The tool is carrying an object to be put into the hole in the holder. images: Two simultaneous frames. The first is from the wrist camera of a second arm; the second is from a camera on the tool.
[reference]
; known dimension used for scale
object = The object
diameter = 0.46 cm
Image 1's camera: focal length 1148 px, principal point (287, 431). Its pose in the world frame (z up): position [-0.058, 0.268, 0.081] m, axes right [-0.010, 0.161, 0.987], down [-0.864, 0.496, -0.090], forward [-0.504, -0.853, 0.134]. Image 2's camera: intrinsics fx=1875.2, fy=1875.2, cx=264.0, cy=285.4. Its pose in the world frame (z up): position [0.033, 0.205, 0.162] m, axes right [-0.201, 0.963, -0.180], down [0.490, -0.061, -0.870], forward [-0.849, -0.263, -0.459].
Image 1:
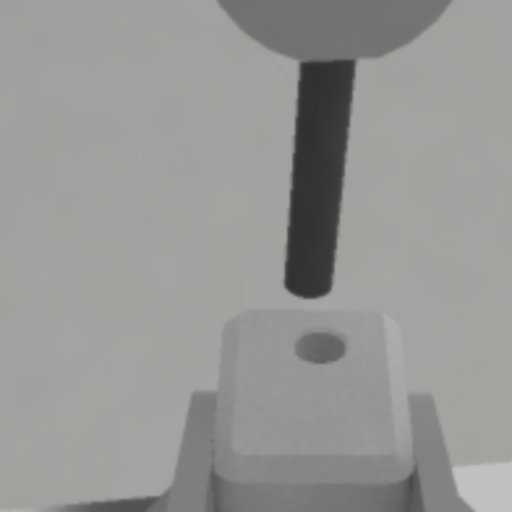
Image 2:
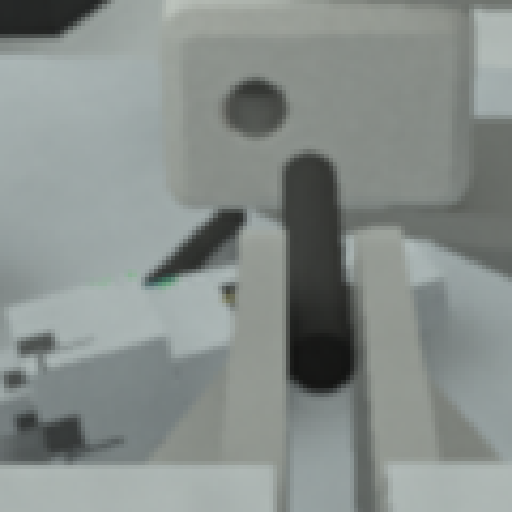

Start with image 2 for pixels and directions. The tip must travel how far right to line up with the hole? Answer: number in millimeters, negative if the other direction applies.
-4.4
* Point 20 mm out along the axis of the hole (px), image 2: (253, 217)
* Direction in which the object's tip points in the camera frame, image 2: [0.00, -0.43, 0.90]
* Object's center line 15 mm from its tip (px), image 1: (321, 140)
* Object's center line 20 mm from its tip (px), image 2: (316, 285)
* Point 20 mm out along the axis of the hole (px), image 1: (324, 170)
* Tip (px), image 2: (308, 178)
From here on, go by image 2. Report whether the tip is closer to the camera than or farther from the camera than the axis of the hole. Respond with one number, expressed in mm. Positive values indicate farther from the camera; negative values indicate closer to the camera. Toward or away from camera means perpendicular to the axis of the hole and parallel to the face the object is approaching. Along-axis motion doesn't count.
1.3
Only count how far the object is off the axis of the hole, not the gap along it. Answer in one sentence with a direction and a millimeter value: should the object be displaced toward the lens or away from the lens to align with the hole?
It should be displaced 1.3 mm toward the lens.
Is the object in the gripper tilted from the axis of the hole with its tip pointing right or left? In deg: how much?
0.7° left
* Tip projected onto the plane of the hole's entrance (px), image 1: (306, 370)
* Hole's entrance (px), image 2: (256, 111)
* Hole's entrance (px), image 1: (319, 344)
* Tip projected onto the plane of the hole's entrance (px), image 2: (307, 125)
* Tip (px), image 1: (308, 284)
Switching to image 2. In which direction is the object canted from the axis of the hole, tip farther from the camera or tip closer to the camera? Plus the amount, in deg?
3.4° farther
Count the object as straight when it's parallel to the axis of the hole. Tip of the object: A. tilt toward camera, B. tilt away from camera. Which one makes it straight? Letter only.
A
